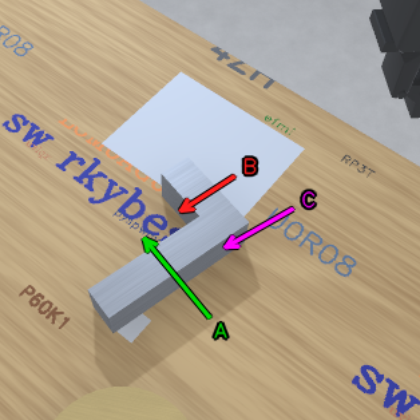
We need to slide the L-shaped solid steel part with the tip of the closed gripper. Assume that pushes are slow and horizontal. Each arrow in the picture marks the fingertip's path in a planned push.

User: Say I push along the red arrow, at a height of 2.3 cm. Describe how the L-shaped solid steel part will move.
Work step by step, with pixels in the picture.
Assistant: The push goes from (233, 176) to (181, 210).
In the picture, it goes mostly left.
The center of mass is at (177, 245). Projected to the push's height, it's at (177, 238).
The push's line passes above the center of mass.
Pushing left, above the center of mass, turns it counterclockwise.
Answer: It slides, and turns counterclockwise by about 15° (seen from above).
